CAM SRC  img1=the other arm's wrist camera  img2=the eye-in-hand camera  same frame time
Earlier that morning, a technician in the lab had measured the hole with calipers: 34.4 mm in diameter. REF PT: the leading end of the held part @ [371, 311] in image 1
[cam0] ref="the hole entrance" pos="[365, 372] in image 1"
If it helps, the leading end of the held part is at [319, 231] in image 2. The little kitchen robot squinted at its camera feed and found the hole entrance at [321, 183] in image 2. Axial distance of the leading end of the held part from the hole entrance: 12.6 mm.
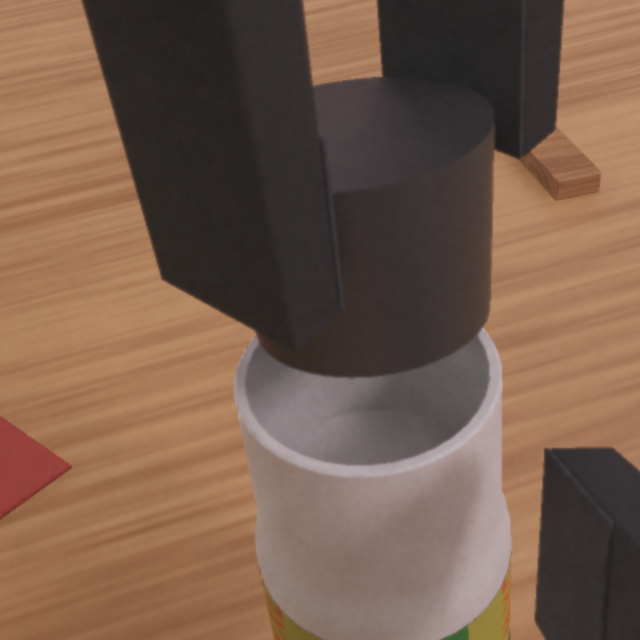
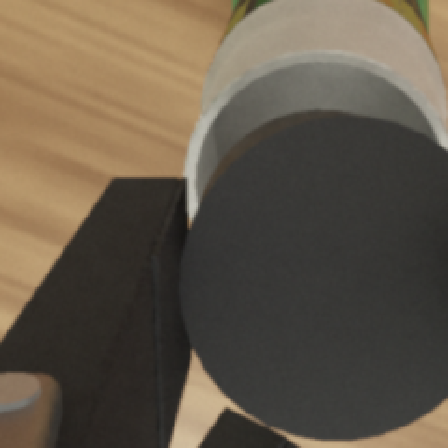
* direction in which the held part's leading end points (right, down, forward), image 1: [0.16, 0.85, 0.50]

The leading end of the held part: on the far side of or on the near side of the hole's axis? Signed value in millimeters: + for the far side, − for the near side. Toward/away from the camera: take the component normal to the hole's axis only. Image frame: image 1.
-1.4

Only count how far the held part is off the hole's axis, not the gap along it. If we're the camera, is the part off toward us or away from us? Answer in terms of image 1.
toward us
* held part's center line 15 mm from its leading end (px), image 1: [358, 210]
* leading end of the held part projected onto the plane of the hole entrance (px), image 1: [377, 378]

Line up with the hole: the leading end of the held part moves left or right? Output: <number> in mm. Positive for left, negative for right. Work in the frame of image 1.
1.5

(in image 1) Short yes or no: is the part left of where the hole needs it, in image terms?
No
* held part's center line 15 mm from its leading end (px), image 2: [333, 257]

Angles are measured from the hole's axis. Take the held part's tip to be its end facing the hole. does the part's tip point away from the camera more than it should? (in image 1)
no

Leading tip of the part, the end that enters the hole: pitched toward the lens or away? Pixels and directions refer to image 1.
Toward the lens
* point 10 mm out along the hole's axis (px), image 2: [320, 208]
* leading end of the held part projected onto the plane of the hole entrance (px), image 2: [321, 198]
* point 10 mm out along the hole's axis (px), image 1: [360, 320]
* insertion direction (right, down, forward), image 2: [-0.04, -0.21, 0.98]

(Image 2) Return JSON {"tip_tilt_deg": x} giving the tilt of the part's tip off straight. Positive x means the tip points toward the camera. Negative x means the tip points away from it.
{"tip_tilt_deg": -10}

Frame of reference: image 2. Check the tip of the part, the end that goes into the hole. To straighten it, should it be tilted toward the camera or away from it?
Toward the camera

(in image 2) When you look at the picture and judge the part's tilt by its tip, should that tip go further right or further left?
The tip should go further right.

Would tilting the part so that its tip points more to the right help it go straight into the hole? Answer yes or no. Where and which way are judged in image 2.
yes
